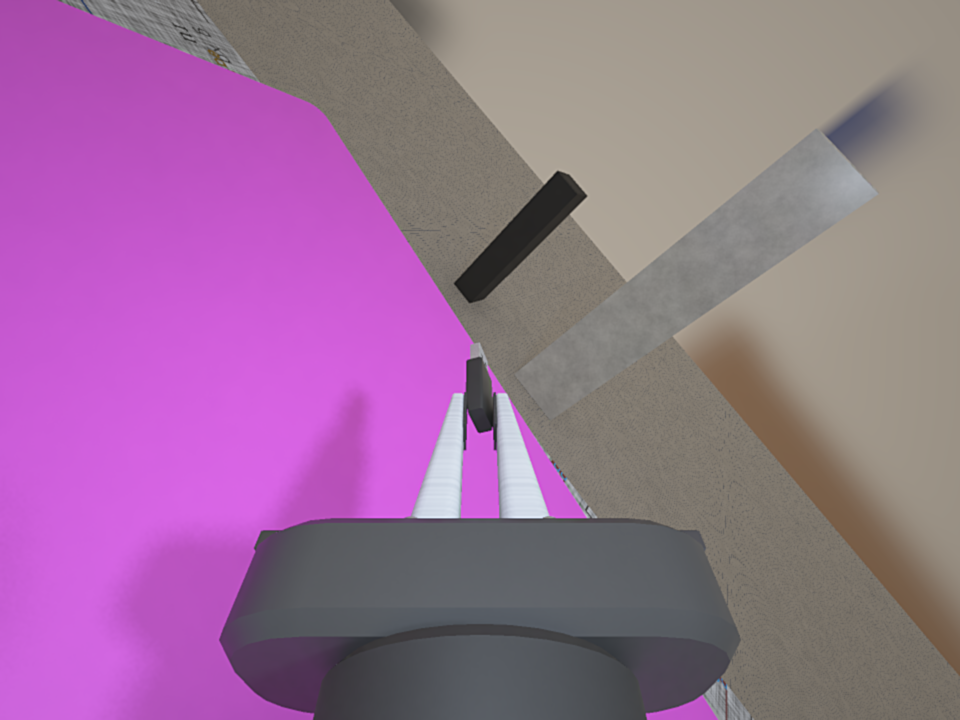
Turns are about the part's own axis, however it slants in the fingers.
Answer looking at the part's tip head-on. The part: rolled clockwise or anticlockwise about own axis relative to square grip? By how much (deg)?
18.0° clockwise
